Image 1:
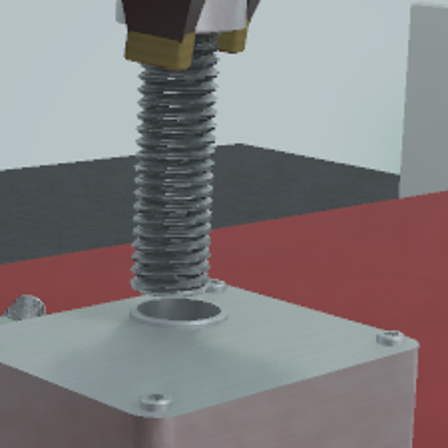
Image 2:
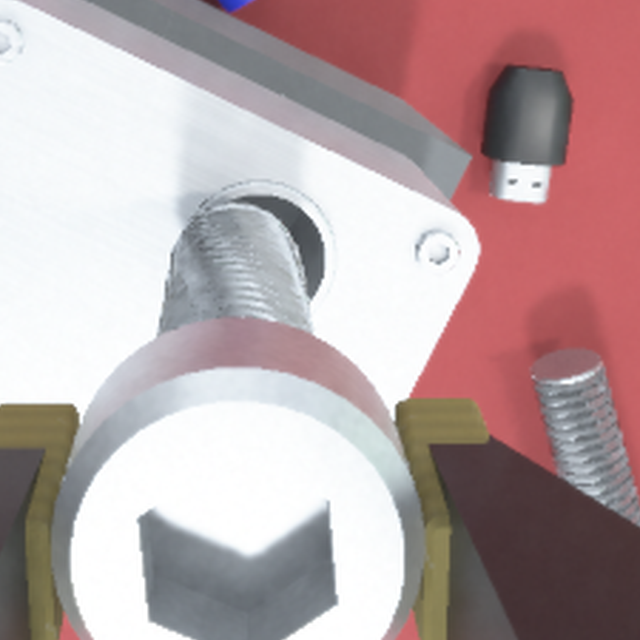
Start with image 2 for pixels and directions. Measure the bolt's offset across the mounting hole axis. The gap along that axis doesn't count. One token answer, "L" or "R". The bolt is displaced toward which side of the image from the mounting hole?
L
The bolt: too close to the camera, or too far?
Too close
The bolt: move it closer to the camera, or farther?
Farther
